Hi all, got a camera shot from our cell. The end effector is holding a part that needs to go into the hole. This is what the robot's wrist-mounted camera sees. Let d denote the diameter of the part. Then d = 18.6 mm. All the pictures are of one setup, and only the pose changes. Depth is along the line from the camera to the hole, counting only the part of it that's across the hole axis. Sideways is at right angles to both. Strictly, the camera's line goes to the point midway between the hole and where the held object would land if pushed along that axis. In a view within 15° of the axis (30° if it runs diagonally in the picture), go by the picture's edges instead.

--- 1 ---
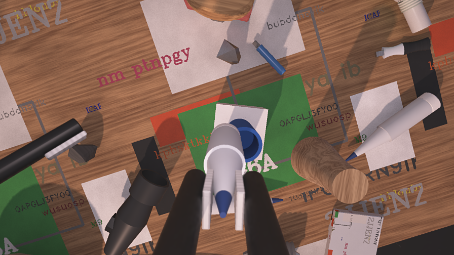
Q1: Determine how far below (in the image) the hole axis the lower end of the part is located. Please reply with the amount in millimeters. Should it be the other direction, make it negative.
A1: -6.0
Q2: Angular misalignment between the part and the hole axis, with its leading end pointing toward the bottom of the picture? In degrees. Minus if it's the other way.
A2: -4
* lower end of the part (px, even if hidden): (225, 137)
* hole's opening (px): (244, 144)
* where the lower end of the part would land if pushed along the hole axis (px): (225, 135)

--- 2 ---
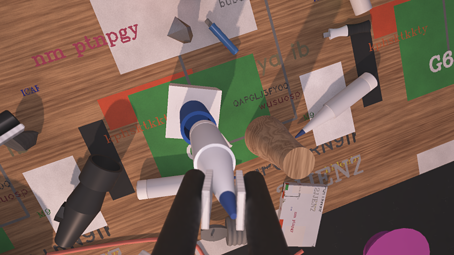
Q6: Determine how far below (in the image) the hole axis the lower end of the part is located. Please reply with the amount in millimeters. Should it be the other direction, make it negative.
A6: 1.5
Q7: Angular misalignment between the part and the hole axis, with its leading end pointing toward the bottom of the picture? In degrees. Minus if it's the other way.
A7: 0
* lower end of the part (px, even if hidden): (204, 134)
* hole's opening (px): (198, 129)
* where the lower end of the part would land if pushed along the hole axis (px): (203, 131)

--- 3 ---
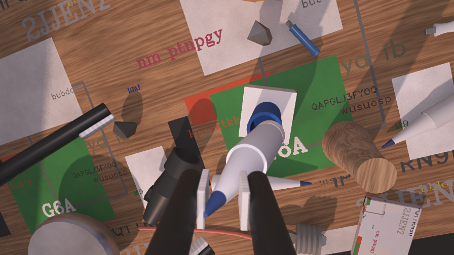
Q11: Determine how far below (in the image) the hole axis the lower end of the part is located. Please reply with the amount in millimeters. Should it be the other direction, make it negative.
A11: 0.1
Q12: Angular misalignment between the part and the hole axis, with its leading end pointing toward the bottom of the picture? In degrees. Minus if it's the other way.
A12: -1
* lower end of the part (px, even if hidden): (270, 134)
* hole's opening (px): (264, 129)
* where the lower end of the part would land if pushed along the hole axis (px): (270, 130)

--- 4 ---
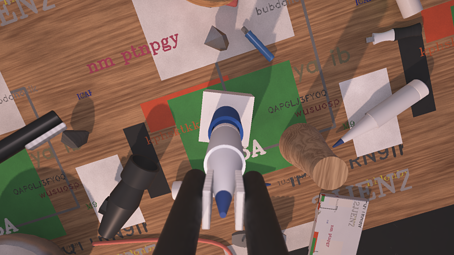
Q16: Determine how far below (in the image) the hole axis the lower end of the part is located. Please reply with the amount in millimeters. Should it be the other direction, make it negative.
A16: 0.0
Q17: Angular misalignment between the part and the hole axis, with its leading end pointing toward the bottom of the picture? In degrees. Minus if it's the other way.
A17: 0
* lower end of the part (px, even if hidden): (225, 137)
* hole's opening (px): (225, 133)
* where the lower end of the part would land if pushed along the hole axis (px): (225, 133)

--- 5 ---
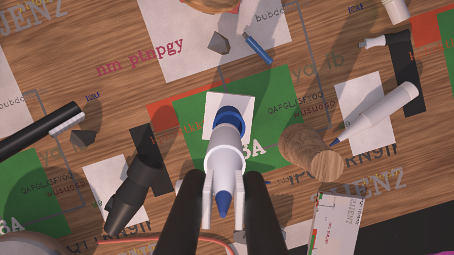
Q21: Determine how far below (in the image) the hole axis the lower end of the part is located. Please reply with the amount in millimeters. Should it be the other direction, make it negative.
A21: 2.2
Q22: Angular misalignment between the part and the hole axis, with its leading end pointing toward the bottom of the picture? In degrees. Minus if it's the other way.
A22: -2
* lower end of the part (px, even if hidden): (225, 137)
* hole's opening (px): (229, 127)
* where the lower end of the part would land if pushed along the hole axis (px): (225, 130)

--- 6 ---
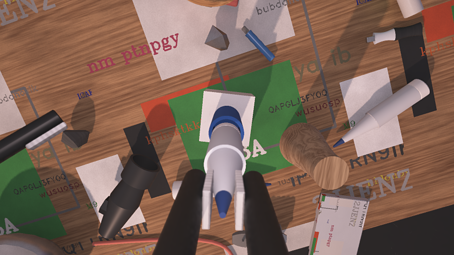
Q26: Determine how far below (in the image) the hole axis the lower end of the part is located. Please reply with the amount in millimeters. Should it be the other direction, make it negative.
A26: 0.0
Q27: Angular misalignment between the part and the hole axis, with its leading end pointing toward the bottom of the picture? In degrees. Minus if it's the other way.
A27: 0
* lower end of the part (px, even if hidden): (226, 136)
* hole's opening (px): (226, 133)
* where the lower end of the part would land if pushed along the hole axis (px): (226, 133)

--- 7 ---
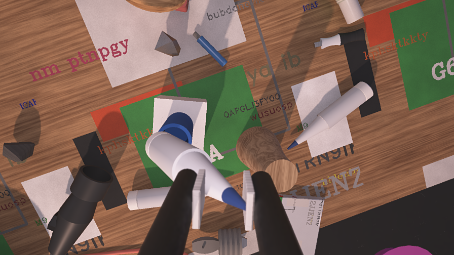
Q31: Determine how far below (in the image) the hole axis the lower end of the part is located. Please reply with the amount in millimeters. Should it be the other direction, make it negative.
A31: -0.5
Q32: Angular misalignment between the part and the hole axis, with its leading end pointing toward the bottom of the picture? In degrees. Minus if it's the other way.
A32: 2
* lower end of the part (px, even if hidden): (160, 146)
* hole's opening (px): (173, 141)
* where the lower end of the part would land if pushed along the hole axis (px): (163, 140)

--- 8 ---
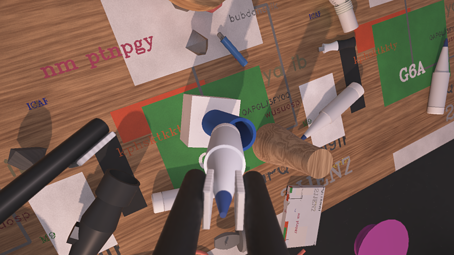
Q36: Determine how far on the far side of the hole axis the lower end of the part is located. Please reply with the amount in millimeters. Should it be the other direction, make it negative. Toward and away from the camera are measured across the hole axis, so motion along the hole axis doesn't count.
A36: -13.5
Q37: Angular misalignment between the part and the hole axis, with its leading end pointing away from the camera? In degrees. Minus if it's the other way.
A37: 17
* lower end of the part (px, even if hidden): (225, 137)
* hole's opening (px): (240, 135)
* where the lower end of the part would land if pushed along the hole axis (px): (220, 134)
